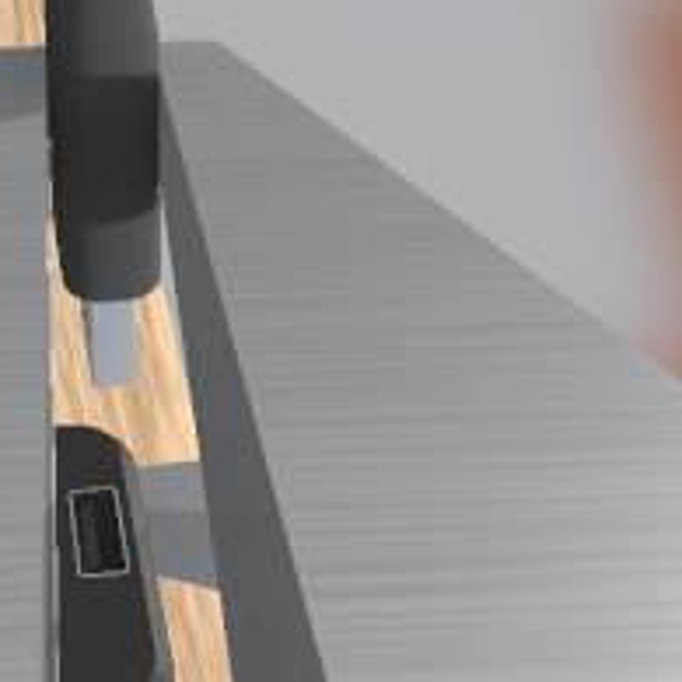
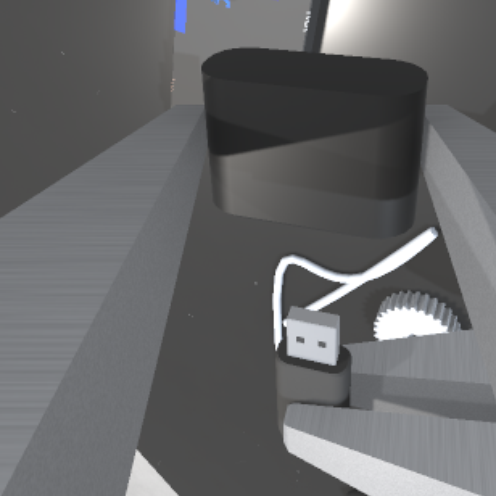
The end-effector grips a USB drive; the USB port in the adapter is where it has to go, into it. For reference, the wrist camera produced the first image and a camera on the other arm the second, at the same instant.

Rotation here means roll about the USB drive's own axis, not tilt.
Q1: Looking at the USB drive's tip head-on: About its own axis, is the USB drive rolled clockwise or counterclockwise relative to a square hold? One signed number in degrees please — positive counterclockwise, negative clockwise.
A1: -4
